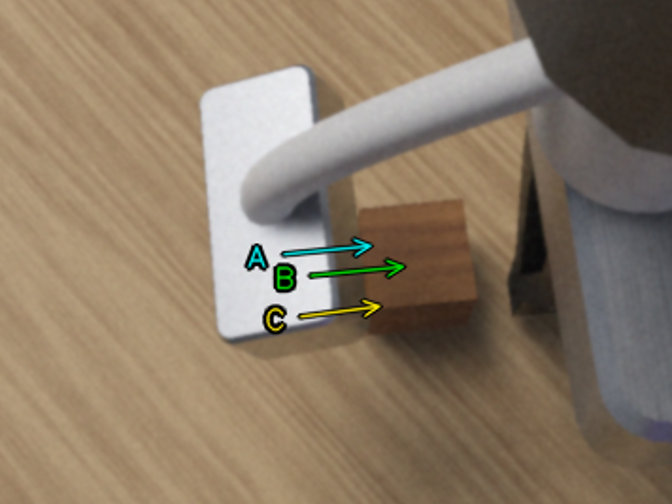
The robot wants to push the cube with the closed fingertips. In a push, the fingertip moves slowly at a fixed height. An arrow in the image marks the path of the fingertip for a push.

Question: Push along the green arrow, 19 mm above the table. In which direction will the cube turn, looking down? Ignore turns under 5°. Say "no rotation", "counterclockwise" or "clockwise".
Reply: no rotation
